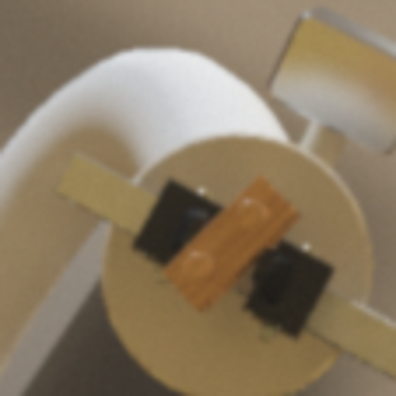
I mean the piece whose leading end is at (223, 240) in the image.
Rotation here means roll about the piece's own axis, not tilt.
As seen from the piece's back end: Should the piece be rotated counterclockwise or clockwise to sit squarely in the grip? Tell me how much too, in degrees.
17° clockwise
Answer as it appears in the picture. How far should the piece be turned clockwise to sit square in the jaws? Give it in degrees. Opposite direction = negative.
-17
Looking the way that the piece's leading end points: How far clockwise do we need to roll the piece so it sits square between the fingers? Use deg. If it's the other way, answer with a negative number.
+17
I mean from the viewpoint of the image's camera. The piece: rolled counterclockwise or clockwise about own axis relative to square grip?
clockwise
